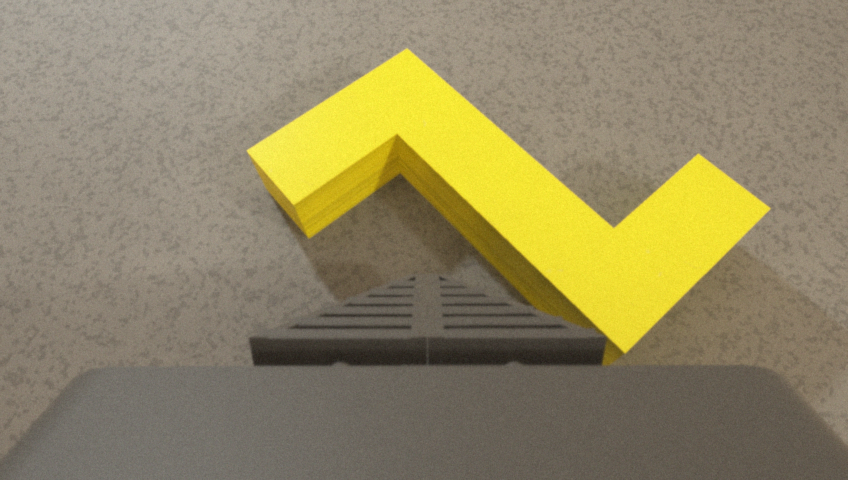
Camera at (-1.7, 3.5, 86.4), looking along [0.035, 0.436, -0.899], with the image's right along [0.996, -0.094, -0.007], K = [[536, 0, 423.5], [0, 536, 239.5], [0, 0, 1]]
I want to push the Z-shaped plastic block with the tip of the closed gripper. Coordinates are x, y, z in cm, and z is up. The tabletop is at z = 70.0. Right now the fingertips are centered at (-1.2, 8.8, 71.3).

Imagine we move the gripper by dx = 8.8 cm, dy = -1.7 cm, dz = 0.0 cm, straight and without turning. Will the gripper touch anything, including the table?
Yes.

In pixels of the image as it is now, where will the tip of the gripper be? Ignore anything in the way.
(738, 327)

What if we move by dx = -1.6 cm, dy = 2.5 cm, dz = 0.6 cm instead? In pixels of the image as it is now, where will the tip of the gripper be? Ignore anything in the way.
(366, 219)
